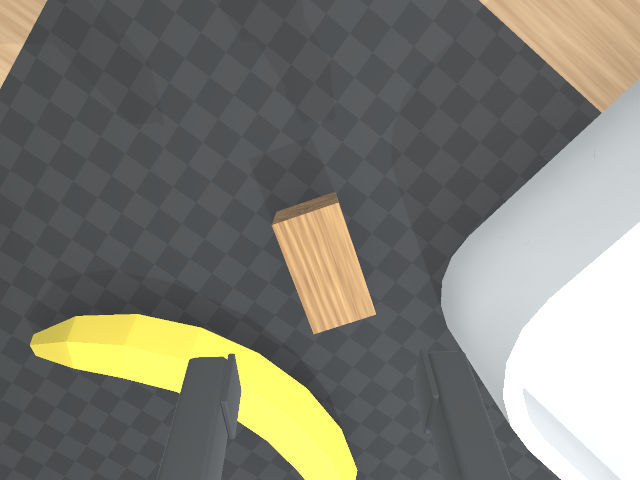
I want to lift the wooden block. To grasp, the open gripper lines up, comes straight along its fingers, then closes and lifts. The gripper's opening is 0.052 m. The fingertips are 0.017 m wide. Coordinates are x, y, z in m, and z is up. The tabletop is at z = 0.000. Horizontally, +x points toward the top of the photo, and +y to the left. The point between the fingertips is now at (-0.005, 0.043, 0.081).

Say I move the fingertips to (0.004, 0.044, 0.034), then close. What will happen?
The fingers miss it, and close on air.

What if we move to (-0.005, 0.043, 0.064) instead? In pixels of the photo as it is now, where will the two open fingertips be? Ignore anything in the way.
(246, 343) and (404, 339)

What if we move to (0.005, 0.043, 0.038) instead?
(255, 285) and (391, 282)

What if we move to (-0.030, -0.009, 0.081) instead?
(410, 441) and (577, 436)

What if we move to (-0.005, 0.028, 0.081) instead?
(290, 371) and (467, 367)

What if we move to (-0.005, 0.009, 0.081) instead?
(354, 370) and (530, 366)

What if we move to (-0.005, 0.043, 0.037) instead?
(256, 307) and (390, 304)
